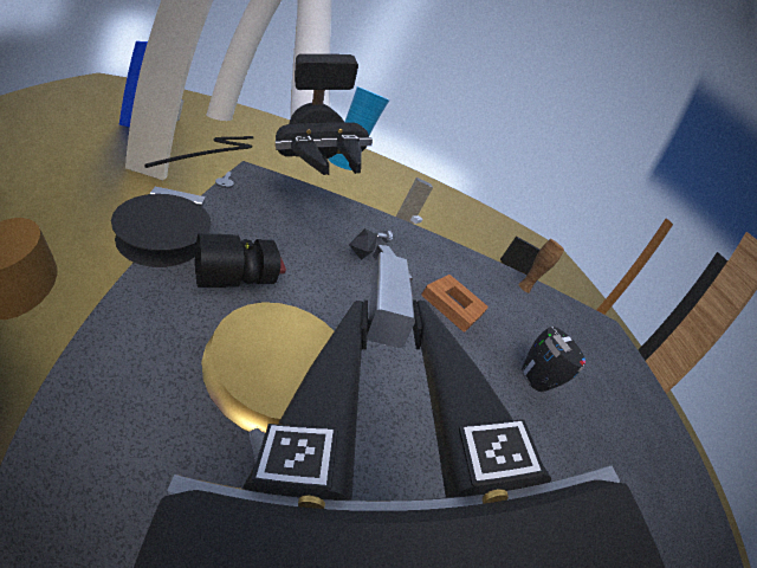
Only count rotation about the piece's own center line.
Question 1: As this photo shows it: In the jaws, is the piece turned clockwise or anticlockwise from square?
Clockwise
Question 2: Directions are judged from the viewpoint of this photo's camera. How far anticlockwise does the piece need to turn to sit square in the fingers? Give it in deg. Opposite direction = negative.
17
